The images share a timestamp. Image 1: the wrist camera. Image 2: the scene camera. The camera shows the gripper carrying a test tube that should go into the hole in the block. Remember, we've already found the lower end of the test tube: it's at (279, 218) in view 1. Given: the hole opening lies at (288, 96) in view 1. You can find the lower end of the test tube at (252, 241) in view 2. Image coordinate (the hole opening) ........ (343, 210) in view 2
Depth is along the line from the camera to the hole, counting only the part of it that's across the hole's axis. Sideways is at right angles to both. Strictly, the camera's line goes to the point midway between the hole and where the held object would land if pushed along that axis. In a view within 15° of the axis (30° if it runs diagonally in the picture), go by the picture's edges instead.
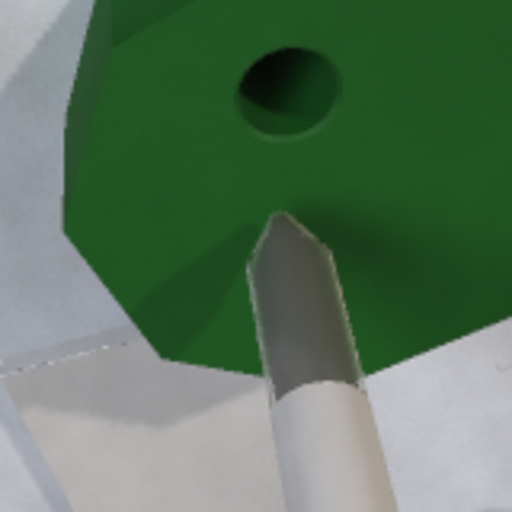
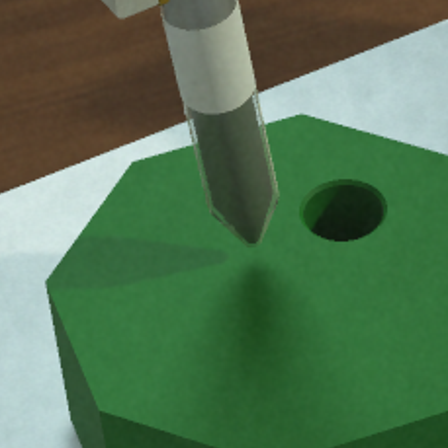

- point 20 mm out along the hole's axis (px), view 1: (312, 171)
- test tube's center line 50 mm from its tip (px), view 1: (337, 493)
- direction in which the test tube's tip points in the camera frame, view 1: [0.00, -0.69, 0.72]
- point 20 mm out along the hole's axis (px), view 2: (336, 127)
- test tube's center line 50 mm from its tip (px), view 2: (205, 34)
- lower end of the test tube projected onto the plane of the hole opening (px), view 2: (254, 256)
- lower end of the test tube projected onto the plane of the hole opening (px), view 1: (275, 204)
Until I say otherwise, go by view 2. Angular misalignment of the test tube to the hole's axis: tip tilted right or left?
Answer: right
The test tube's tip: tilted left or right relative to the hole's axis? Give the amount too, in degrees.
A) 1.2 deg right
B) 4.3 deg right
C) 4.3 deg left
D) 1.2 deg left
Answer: B
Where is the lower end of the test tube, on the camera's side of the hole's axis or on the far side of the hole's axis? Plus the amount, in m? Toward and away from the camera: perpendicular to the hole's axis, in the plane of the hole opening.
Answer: camera's side, 0.009 m
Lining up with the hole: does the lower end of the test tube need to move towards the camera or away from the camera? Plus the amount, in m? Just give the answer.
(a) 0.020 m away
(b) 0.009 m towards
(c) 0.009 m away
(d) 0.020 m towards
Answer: c
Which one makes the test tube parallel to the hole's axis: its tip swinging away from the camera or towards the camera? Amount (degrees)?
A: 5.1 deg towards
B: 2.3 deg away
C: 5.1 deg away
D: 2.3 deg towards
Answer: D
